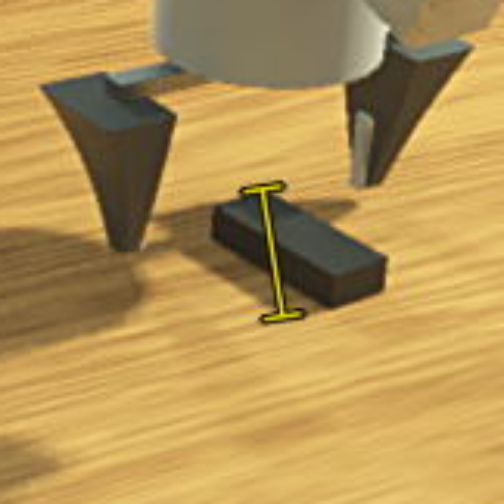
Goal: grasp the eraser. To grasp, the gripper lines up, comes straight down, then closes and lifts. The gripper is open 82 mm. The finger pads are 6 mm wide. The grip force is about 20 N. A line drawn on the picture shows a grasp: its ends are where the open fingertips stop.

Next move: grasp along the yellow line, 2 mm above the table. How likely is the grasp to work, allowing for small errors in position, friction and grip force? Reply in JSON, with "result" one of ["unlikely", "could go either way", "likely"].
{"result": "likely"}
